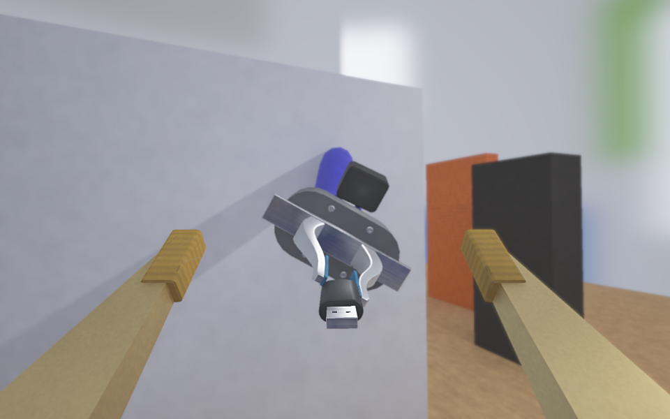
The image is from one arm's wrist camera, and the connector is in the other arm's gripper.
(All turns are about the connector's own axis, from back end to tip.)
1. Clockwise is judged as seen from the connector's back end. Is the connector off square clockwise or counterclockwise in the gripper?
clockwise

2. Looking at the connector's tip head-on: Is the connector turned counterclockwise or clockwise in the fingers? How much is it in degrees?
30.2 deg counterclockwise

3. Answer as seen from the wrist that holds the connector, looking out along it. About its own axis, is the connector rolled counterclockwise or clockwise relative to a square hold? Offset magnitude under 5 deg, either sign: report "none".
clockwise
